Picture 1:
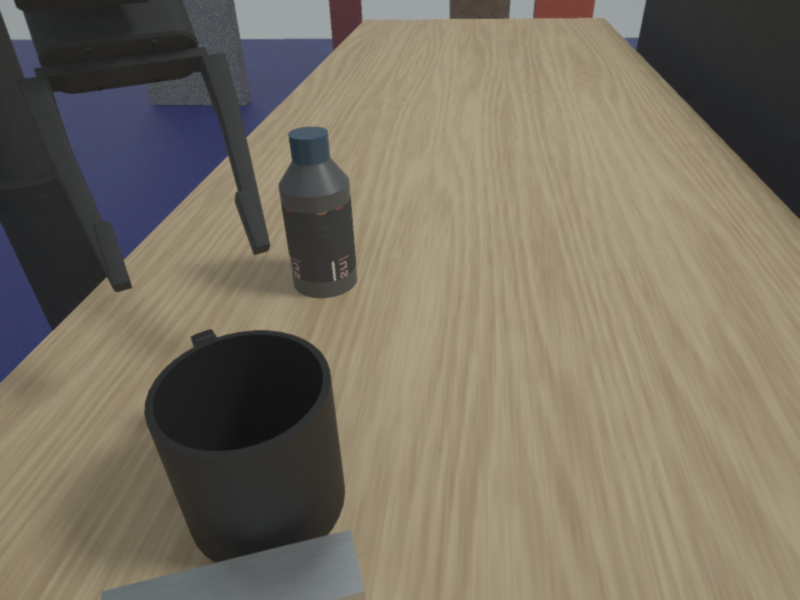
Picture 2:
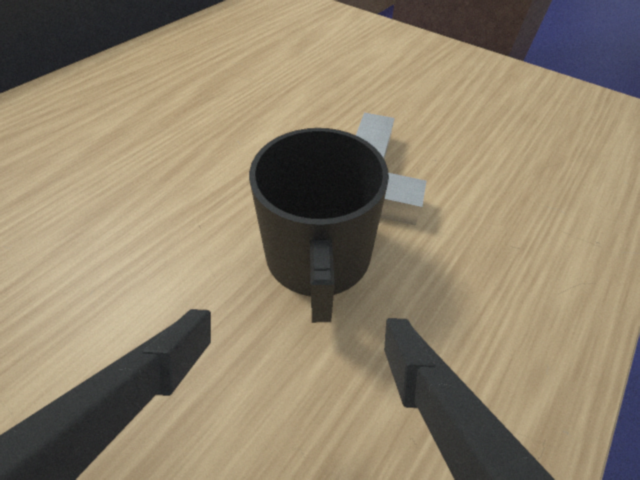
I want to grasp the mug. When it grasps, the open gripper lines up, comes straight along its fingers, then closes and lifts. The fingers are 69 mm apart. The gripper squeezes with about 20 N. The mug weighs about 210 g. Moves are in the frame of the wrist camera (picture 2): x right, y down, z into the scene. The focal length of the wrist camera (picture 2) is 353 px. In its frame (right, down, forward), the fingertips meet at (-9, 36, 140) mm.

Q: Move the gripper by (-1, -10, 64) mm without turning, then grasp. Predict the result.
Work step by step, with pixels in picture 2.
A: Open fingertips: (244, 283) and (363, 288)
Their height above the table: 42 mm
Way in: clear.
The fingers overlap it by 24 mm from their tips.
Width at the pads: 11 mm
Once gripped, the pads press on it head-on.
Weight: about 210 g
Center of mass: (318, 228)
The pads can hold that.
Answer: It's held firmly, and lifts cleanly.
